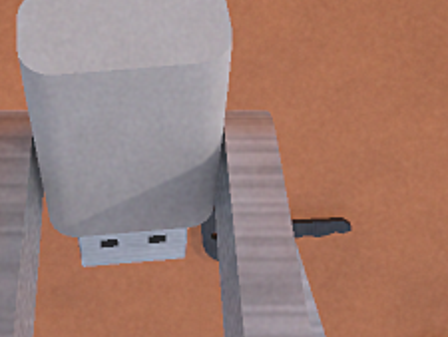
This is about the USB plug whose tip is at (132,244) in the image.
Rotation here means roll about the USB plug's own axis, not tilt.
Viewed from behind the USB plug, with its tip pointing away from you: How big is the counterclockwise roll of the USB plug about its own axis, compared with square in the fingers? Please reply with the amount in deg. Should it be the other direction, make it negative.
+5
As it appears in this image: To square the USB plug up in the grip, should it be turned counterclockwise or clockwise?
Clockwise
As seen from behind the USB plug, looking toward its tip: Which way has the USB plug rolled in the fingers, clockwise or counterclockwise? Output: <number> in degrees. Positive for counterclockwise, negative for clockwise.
+5
